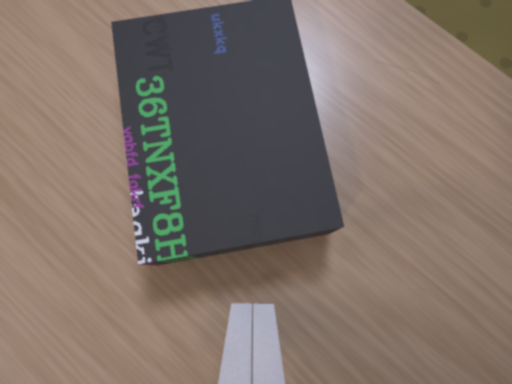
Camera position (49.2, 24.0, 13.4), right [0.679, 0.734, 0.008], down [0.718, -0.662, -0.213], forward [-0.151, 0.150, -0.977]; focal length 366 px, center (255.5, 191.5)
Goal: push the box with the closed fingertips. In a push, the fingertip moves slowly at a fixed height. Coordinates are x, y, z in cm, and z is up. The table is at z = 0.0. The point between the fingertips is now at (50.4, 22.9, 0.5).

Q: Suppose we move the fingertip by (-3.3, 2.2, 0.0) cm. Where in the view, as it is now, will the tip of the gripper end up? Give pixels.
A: (234, 204)

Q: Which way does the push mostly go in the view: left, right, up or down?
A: up

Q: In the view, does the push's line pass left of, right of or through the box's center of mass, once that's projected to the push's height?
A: Through it

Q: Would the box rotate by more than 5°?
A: No.

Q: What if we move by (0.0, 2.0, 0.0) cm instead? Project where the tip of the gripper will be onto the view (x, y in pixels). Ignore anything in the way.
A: (295, 277)
